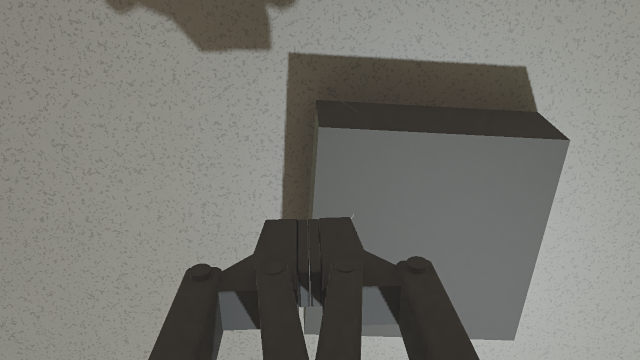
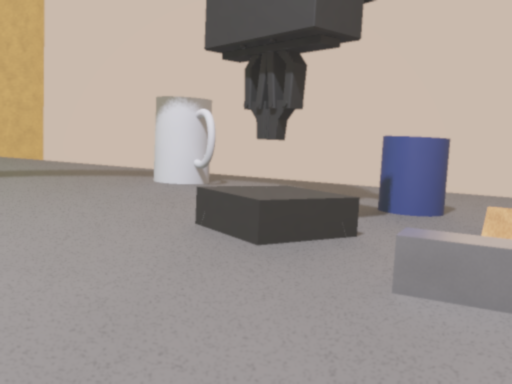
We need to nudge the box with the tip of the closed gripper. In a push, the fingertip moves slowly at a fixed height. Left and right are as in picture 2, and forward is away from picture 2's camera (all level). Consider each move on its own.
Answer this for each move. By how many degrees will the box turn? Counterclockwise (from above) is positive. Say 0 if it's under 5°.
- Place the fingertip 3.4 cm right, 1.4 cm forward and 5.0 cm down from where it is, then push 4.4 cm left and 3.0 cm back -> 24
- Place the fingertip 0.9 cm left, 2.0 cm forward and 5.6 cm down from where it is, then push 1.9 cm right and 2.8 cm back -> -20
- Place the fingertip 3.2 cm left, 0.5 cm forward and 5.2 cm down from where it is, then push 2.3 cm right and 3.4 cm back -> 0
